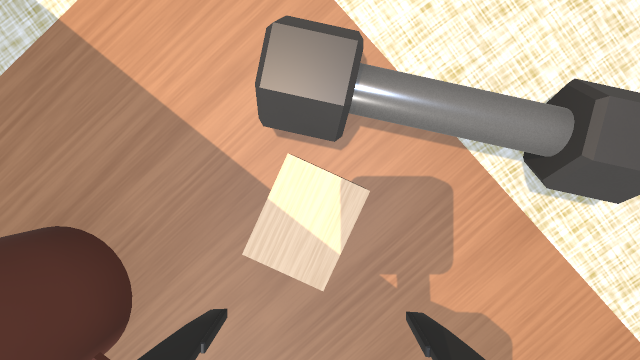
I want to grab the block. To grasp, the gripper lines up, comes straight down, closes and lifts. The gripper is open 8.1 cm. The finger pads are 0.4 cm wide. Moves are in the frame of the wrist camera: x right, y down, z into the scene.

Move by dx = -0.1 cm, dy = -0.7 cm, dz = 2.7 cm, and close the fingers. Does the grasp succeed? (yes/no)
no

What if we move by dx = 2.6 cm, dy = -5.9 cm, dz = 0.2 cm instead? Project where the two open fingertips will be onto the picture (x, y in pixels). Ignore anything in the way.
(285, 184) and (460, 186)

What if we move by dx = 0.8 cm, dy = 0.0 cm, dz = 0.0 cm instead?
(244, 312) and (422, 315)
